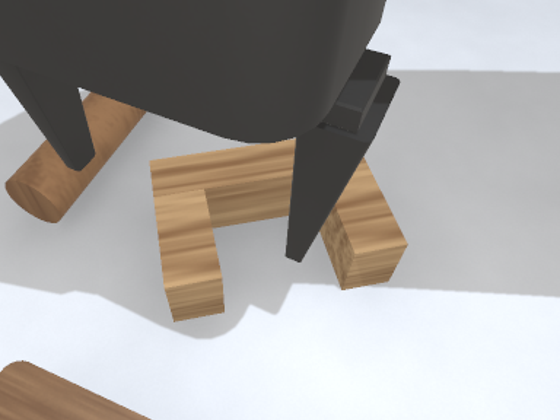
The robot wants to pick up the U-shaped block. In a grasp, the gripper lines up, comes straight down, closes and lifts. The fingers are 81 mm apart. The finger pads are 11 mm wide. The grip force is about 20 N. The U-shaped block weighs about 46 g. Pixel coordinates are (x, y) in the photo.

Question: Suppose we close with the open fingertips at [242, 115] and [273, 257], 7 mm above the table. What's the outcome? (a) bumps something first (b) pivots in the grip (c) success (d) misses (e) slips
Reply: c
